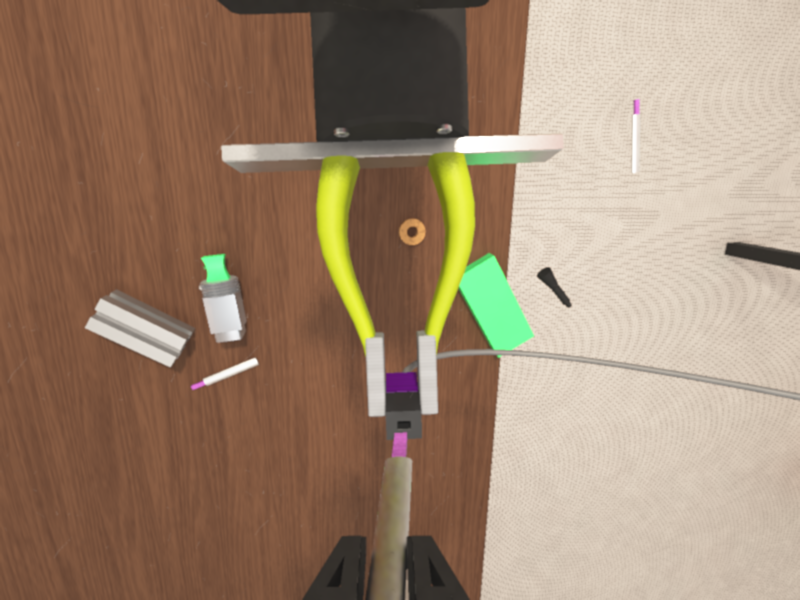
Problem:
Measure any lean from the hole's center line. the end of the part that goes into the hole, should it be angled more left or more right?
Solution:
left
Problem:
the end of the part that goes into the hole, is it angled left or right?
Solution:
right
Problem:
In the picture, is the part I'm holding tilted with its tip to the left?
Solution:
No
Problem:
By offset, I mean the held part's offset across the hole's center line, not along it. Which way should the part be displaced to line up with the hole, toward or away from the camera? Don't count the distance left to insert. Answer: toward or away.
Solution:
away
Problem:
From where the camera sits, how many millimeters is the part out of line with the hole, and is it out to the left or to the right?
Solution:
1 mm, to the left
